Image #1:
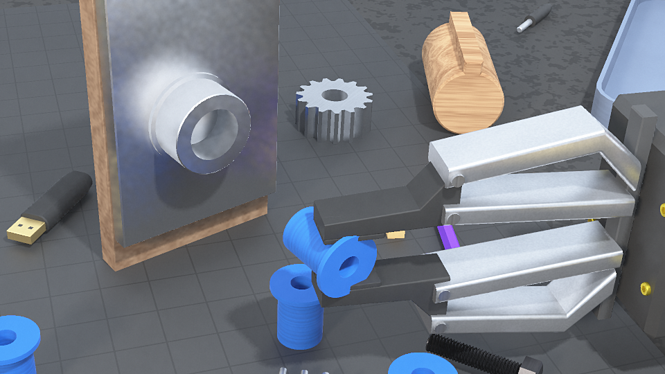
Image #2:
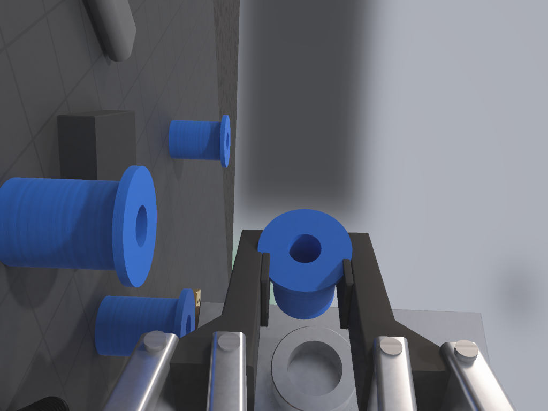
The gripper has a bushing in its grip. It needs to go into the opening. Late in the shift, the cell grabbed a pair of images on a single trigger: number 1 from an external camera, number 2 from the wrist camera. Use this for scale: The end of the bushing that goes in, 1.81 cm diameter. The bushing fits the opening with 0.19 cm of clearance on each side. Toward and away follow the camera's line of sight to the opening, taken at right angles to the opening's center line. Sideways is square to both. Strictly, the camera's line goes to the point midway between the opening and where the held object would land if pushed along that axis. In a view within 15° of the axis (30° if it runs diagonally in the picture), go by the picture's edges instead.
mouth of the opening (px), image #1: [214, 134]
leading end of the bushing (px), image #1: [303, 228]
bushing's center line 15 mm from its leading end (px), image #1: [329, 250]
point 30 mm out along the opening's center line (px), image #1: [258, 167]
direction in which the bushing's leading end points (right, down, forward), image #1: [-0.61, -0.47, 0.64]
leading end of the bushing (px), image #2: [303, 290]
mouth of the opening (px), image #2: [314, 367]
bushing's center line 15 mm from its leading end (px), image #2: [304, 267]
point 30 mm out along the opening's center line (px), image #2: [320, 342]
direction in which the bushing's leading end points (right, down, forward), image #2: [0.03, 0.56, 0.83]
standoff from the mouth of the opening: 6.36 cm
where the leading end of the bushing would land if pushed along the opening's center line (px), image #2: [296, 357]
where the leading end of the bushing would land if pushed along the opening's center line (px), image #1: [206, 153]

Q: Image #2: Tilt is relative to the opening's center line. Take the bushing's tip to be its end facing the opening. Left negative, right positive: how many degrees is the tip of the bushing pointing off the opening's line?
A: 2°

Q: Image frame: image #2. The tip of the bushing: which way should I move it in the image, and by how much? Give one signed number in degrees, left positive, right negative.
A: 2°
